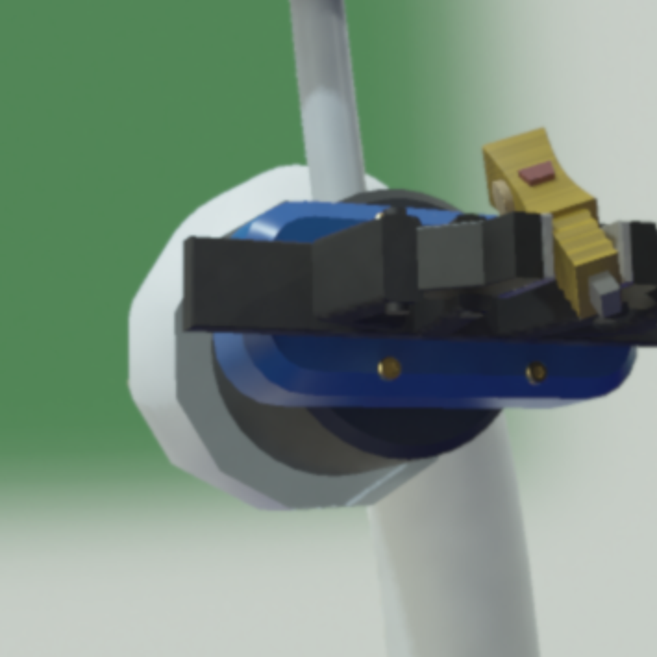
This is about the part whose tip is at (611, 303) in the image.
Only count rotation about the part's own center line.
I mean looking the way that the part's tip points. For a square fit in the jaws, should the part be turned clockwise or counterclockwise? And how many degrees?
25° counterclockwise
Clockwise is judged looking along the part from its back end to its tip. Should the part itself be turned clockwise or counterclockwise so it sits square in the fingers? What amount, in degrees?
25° counterclockwise
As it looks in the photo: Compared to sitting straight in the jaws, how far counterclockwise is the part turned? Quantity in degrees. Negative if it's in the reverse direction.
+25
